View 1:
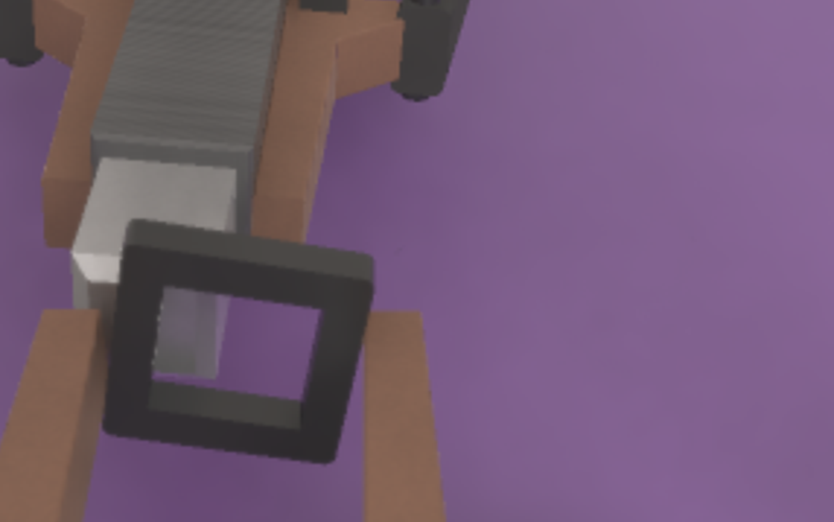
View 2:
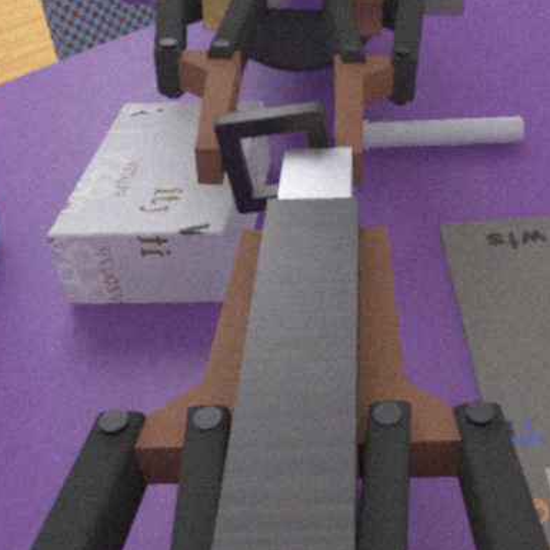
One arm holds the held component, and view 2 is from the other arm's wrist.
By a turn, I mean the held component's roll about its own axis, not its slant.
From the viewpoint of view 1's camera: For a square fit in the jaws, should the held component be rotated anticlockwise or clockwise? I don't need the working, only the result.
anticlockwise

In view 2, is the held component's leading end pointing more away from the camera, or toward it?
toward
